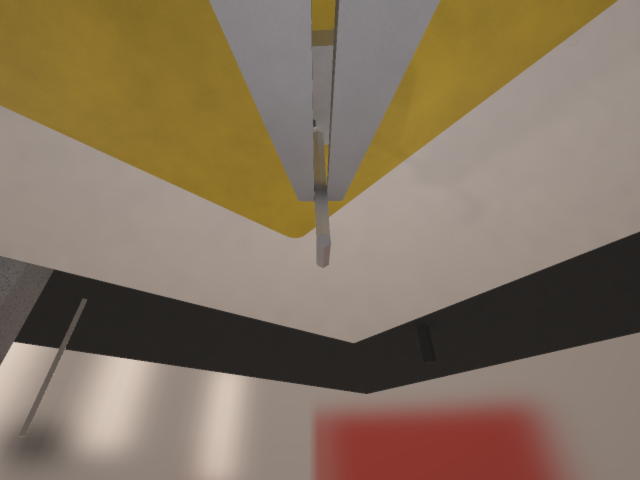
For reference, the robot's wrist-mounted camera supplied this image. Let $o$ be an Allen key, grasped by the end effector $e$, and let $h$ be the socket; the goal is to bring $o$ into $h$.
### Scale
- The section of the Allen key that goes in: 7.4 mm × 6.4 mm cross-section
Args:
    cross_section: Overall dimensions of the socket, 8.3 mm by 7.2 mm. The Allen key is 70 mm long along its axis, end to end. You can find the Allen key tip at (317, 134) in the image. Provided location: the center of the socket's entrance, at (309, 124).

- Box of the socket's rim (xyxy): [303, 118, 315, 129]
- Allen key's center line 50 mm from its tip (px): (321, 212)
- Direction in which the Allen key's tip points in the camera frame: [-0.04, -0.90, 0.44]
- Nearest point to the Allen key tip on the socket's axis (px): (309, 135)
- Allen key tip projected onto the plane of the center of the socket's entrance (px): (317, 123)

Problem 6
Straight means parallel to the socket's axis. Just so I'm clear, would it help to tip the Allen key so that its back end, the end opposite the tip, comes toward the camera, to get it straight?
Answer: Yes

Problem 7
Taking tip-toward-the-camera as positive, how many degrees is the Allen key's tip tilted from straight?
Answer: 10.4 degrees

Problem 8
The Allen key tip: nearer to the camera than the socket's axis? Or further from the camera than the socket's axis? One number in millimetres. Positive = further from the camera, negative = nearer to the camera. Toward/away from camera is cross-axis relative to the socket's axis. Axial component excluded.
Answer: 0

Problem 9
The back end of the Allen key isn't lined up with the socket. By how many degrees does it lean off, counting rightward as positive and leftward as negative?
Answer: +1.9°

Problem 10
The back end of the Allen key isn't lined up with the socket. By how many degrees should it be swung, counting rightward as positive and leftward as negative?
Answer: -1.9°
